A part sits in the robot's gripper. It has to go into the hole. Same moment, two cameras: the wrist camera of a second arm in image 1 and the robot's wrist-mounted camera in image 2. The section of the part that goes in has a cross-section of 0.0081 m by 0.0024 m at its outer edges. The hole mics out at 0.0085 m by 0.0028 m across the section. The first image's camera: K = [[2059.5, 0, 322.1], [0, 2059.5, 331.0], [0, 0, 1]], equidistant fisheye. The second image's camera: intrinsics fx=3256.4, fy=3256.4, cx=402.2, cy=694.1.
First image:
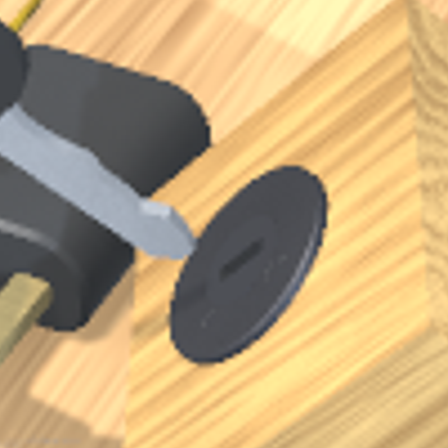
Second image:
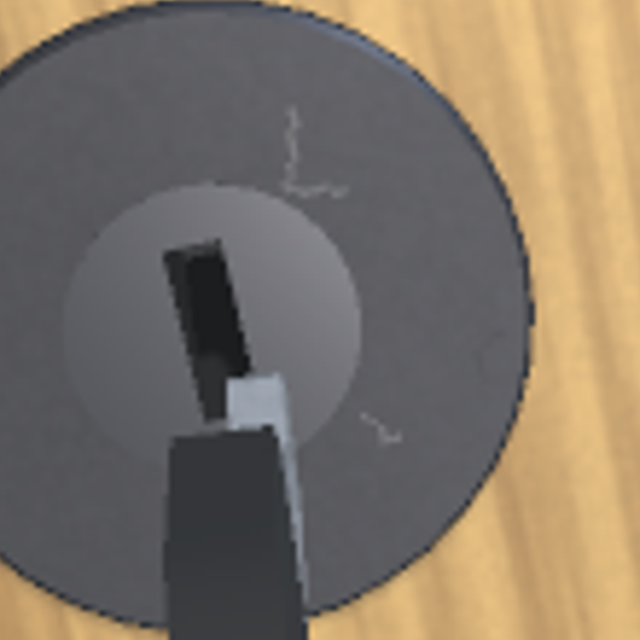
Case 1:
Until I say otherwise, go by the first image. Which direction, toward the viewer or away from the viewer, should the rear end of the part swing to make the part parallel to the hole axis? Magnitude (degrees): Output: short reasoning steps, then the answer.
If it were straight, the part would be seen about 64° from end-on
It's seen about 67° from end-on
Its rear end leans 67 - 64 = 3° away from the viewer, so its tip points toward the viewer
=> Toward, 3°
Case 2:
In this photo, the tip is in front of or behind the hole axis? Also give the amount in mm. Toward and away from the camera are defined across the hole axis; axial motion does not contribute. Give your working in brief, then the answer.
The first image: tip at [189, 249], hole at [241, 260]
The second image: tip at [262, 410], hole at [212, 331]
Let g be the gap along the axis, d the offset away from the first image's camera, and s the offset downward in the first image
s ≈ 2.6 mm
In the first image it looks 6.6 mm out along the axis: 0.89 g + 0.46 d = 6.6
In the second image it looks 1.7 mm across the axis (right is positive): -0.75 d + 0.67 s = 1.7
Solving: g = 7.4 mm, d = 0.1 mm
=> Behind, 0.1 mm
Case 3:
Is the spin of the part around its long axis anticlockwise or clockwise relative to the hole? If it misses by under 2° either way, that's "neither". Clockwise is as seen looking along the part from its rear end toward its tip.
Clockwise
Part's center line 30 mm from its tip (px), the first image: [14, 128]
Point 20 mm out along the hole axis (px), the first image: [129, 185]
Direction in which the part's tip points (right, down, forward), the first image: [0.73, 0.50, 0.47]
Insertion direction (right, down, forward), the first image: [0.72, 0.48, 0.51]
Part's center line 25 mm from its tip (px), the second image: [267, 609]
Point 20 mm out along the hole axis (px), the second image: [230, 454]
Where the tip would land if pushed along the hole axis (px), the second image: [254, 367]
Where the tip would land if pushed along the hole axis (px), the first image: [230, 276]
